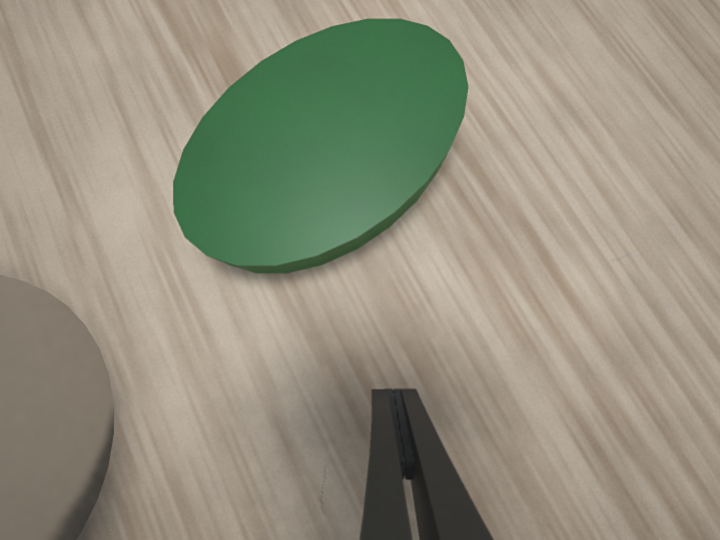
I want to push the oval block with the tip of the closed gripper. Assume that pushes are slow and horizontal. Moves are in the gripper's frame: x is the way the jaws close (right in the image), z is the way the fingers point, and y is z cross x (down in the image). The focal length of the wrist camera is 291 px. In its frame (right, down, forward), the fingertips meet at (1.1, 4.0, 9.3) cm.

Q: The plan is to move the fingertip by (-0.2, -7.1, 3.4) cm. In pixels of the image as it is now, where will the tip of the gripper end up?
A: (380, 165)

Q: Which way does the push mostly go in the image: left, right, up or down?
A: up

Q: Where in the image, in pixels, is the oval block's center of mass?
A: (327, 146)

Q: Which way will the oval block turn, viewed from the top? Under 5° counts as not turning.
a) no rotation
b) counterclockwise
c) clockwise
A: b

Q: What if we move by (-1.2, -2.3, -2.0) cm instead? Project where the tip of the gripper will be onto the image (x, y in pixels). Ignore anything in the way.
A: (354, 368)

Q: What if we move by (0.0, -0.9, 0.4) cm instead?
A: (392, 363)

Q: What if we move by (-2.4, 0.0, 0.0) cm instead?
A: (319, 395)

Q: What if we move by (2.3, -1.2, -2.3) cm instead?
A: (503, 419)
